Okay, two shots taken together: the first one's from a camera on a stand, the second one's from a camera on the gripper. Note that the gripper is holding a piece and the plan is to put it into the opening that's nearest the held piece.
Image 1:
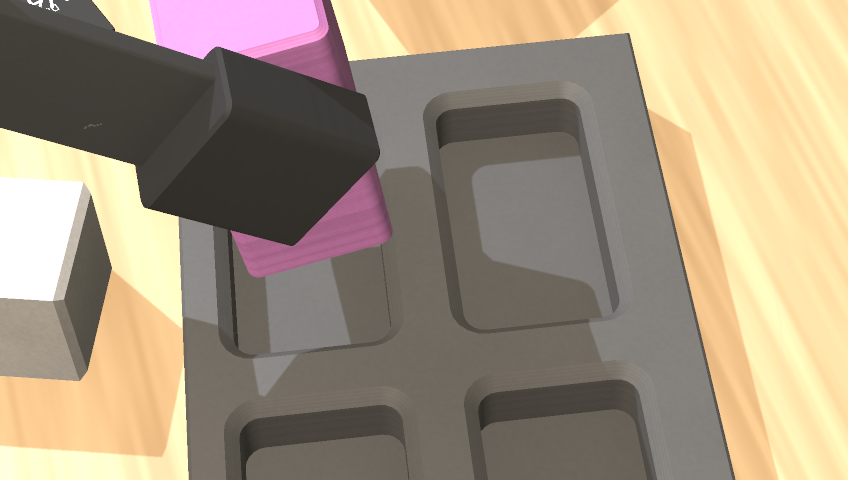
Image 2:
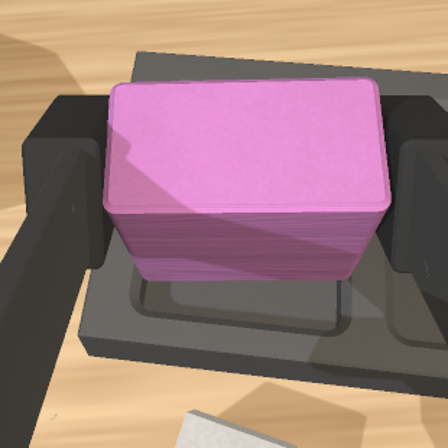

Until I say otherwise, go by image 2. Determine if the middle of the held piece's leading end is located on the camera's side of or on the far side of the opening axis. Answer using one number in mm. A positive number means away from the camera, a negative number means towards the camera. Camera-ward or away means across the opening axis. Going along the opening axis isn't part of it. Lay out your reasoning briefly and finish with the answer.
Image 2: bottom at (244, 228), opening at (242, 264)
Image 1: bottom at (299, 156), opening at (302, 224)
Let g be the gap along the axis, d the offset away from image 2's camera, and s the offset to the right in image 2
s ≈ 0.0 mm
In image 2 it looks 6.9 mm out along the axis: 0.37 g + 0.93 d = 6.9
In image 1 it looks 9.9 mm out along the axis: 0.6 g - 0.8 s = 9.9
Solving: g = 16.5 mm, d = 0.9 mm
=> 0.9
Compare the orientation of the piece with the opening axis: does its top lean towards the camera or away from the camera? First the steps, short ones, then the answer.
If it were straight, the piece would be seen about 25° from end-on
It's seen about 16° from end-on
Its top leans 25 - 16 = 9° towards the camera, so its bottom points away from the camera
=> towards
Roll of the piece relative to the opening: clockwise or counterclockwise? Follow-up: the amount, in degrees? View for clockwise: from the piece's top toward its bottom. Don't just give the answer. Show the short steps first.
Across its bottom, its midline runs from (147, 229) to (342, 227)
Matched to the opening, that would run from (148, 219) to (342, 237)
So it's rolled about 6° counterclockwise
=> counterclockwise, 6 degrees
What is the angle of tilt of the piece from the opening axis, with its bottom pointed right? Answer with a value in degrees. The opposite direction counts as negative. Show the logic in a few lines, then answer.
Bottom at (244, 228)
30 mm back along its center line: (243, 175)
If it were straight, that would be at (247, 152)
The difference has a component of 2.9 px left
At about 6.11 px/mm, that's 2.9 / 6.11 = 0.5 mm
Its top leans asin(0.5 / 30) = 1° that way, so its bottom points right
=> 1
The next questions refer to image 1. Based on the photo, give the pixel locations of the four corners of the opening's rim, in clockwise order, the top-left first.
(220, 124), (365, 109), (392, 332), (233, 349)
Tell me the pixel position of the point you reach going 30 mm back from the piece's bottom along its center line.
(248, 18)
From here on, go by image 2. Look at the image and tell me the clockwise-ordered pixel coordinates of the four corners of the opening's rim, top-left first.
(152, 206), (343, 224), (342, 329), (136, 306)
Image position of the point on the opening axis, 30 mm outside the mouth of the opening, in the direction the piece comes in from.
(245, 201)
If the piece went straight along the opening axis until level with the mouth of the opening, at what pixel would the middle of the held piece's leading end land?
(242, 260)
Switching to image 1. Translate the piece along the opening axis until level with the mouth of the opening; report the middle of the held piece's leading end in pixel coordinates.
(308, 223)
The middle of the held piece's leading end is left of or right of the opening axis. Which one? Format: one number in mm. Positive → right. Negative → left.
0.8
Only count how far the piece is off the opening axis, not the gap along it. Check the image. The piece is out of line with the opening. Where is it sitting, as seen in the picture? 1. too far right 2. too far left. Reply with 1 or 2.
1
